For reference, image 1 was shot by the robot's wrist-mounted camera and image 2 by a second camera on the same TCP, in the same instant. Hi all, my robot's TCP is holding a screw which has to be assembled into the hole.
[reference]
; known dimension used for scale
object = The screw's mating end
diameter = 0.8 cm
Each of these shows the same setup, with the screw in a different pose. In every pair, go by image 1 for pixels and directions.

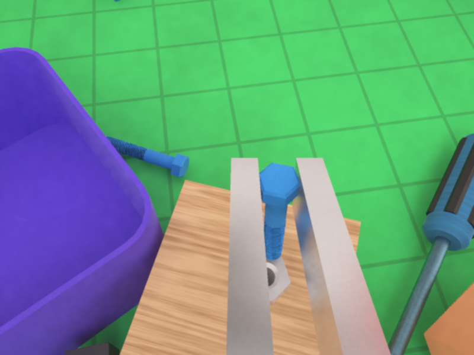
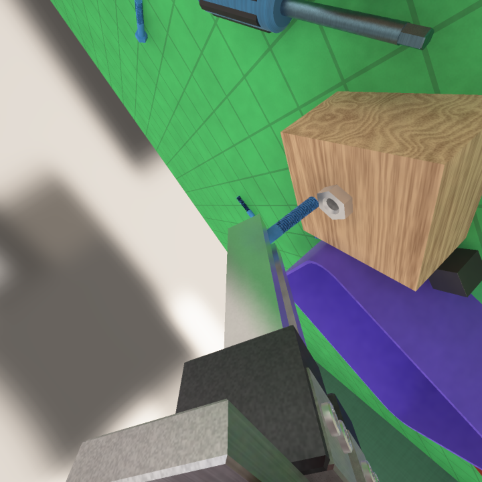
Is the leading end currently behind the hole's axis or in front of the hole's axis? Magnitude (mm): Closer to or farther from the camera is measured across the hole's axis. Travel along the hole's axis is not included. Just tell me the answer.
behind, 10 mm
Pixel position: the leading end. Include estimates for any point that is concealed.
(272, 251)
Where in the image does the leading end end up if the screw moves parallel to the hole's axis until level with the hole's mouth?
(271, 253)
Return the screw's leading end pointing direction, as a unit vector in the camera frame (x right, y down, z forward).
[0.02, 0.57, 0.82]
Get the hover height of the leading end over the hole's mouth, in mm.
2 mm

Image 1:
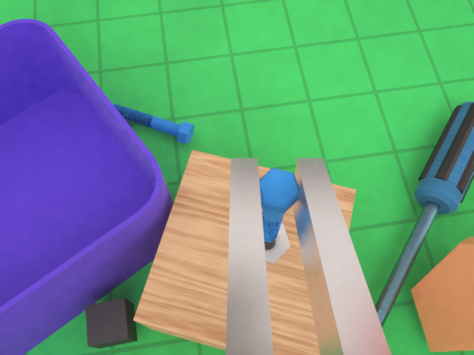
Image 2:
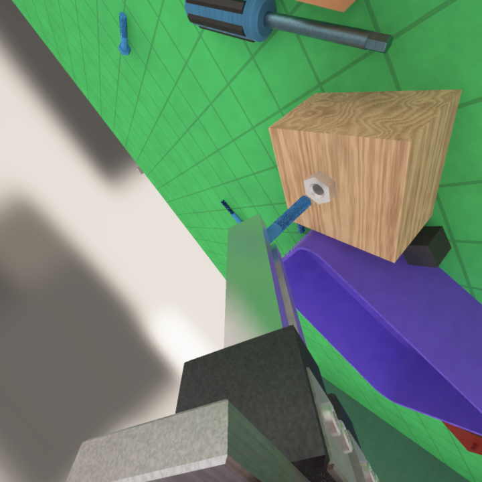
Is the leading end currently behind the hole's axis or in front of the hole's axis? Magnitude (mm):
0 mm
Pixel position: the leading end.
(268, 233)
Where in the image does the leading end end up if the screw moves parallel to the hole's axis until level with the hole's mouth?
(266, 239)
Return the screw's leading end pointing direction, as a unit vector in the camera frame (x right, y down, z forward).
[0.00, 0.39, 0.92]
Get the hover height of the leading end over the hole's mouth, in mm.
10 mm

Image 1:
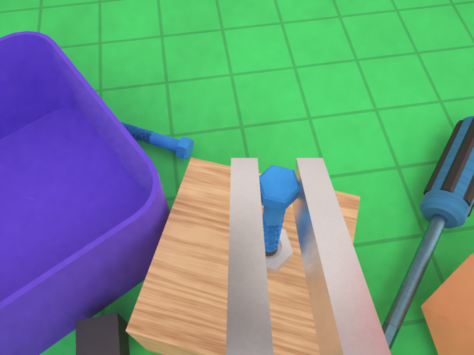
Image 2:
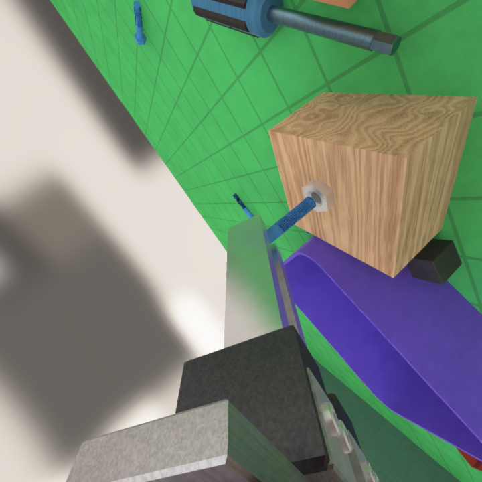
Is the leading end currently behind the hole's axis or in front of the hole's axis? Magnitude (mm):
0 mm
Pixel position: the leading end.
(268, 243)
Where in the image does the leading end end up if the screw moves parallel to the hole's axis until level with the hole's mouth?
(268, 245)
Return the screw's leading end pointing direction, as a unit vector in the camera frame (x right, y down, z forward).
[0.00, 0.49, 0.87]
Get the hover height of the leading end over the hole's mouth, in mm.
3 mm
